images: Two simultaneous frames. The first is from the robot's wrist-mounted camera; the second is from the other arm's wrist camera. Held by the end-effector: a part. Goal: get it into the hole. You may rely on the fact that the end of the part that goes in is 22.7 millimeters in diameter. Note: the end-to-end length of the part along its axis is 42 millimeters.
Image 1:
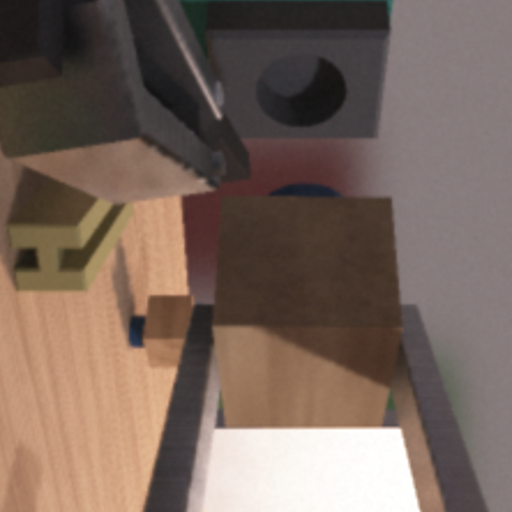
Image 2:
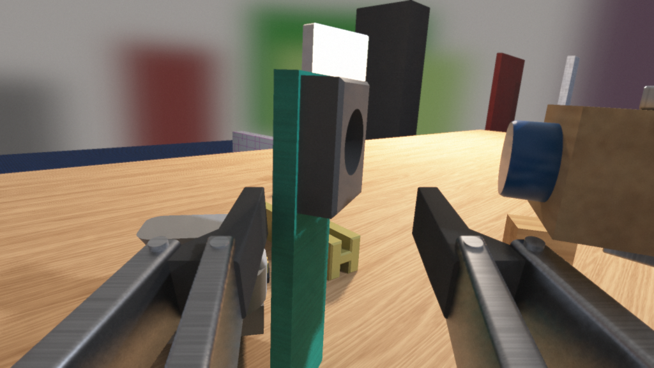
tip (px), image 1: [304, 217]
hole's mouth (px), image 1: [301, 92]
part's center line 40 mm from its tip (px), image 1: [305, 373]
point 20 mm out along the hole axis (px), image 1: [302, 146]
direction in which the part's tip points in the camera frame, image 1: [0.01, -0.83, 0.55]
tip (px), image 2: [504, 158]
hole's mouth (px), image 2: [354, 142]
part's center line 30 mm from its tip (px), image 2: [626, 171]
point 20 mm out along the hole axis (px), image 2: [412, 148]
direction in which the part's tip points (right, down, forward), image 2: [-0.94, -0.14, 0.32]
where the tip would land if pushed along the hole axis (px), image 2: [350, 143]
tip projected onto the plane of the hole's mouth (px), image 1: [302, 76]

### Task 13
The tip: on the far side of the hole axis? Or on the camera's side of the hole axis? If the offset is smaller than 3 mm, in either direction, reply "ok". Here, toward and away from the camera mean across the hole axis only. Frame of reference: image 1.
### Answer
camera's side

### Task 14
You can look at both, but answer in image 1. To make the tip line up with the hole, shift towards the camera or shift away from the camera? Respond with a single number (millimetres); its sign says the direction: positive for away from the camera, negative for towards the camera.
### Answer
5

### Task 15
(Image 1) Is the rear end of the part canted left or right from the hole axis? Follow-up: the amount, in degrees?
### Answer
left, 0.6°
